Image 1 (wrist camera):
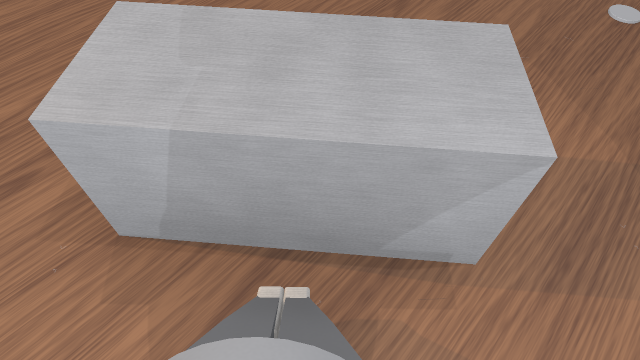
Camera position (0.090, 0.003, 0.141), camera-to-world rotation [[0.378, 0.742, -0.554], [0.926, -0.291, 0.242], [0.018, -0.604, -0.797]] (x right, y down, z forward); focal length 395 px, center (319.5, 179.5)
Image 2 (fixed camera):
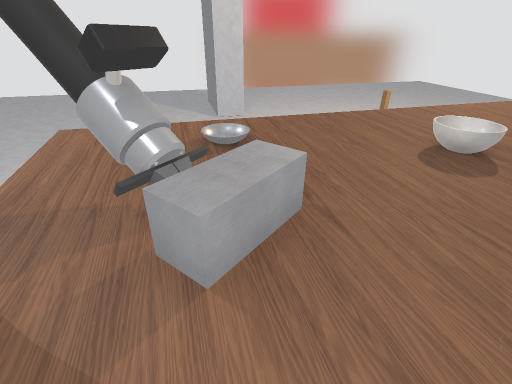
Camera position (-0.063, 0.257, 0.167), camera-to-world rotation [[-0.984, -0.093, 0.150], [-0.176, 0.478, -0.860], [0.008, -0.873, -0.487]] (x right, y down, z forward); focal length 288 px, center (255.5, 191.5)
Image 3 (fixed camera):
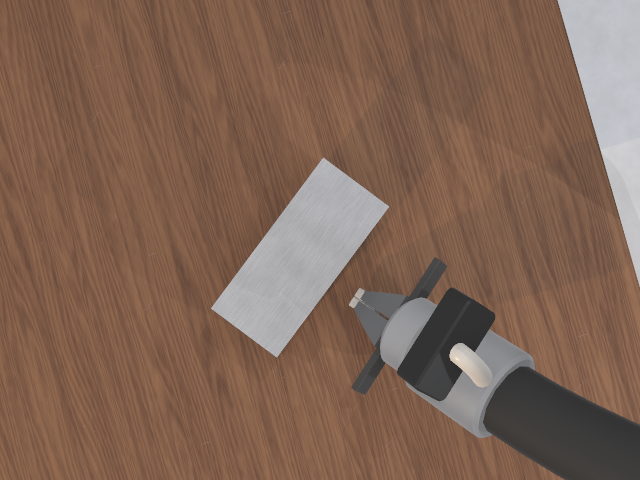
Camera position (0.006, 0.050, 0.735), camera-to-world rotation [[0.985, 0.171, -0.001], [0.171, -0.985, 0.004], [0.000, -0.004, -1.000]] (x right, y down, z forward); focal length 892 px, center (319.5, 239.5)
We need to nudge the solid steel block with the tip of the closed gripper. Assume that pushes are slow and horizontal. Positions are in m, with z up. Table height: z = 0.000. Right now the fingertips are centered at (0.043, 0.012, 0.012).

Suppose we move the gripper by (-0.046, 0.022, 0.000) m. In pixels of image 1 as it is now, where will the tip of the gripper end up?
(298, 180)

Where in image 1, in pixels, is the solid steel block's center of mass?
(301, 136)

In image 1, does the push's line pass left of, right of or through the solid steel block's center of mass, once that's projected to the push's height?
Through it

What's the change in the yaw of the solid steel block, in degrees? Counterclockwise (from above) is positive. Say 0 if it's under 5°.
0

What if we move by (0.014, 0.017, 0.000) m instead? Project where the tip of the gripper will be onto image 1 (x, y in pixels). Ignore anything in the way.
(349, 321)

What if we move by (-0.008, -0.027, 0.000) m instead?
(197, 310)

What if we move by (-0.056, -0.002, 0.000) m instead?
(235, 179)
